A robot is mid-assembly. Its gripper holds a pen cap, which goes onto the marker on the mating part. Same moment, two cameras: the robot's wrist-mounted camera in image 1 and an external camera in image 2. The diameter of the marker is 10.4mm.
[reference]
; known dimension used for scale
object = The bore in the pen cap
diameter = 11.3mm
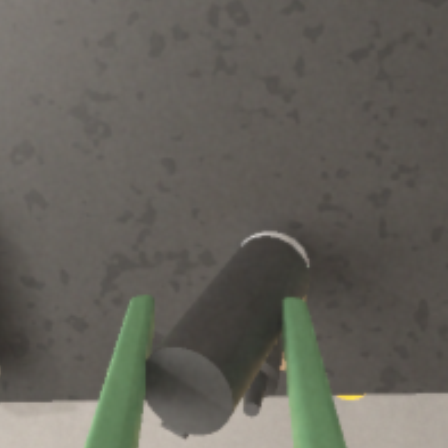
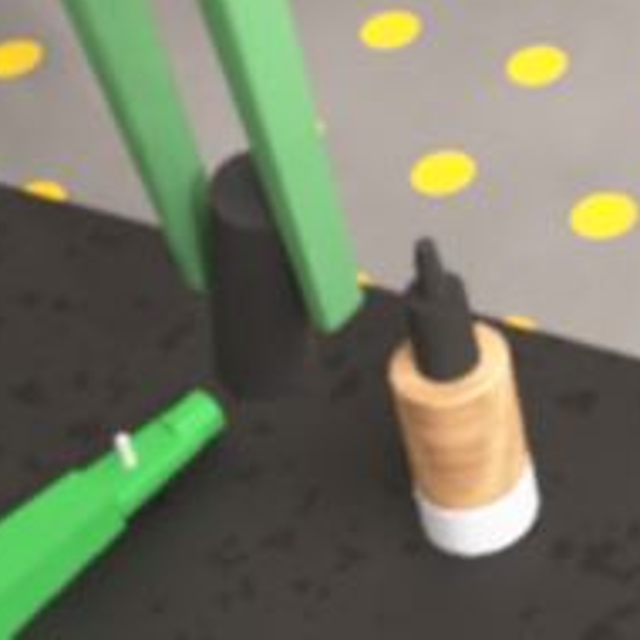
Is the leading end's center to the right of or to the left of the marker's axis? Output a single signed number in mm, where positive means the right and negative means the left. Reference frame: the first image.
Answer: 0.2
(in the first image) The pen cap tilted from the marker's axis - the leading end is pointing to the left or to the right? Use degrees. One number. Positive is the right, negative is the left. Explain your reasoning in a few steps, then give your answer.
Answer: Leading end at (271, 271)
30 mm back along its center line: (205, 364)
If it were straight, that would be at (257, 374)
The difference has a component of 53.4 px to the left
At about 6.88 px/mm, that's 53.4 / 6.88 = 7.8 mm
Its rear end leans asin(7.8 / 30) = 15° that way, so its leading end points to the right
Answer: 15
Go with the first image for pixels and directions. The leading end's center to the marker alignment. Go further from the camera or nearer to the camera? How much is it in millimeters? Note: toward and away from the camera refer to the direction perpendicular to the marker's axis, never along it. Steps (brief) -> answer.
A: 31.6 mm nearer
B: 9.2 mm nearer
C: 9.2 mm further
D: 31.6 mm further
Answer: The first image: leading end at (271, 271), marker at (251, 410)
The second image: leading end at (263, 361), marker at (424, 244)
Let g be the gap along the axis, d the offset away from the first image's camera, and s the offset to the right in the first image
s ≈ 0.2 mm
In the first image it looks -23.5 mm out along the axis: 0.62 g + 0.79 d = -23.5
In the second image it looks -25.1 mm across the axis (right is positive): 0.79 d - 0.62 s = -25.1
Solving: g = 2.4 mm, d = -31.6 mm
Answer: D
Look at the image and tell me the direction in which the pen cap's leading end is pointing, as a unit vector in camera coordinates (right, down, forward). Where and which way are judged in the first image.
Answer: [0.37, -0.33, 0.87]
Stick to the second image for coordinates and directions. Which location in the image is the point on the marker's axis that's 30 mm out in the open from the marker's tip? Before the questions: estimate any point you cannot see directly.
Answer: (390, 86)
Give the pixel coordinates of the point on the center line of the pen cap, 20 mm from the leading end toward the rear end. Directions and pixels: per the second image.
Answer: (263, 271)
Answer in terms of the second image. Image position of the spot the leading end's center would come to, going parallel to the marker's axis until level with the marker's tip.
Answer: (266, 373)
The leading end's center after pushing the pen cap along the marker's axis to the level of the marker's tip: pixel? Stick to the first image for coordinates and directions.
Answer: (272, 265)
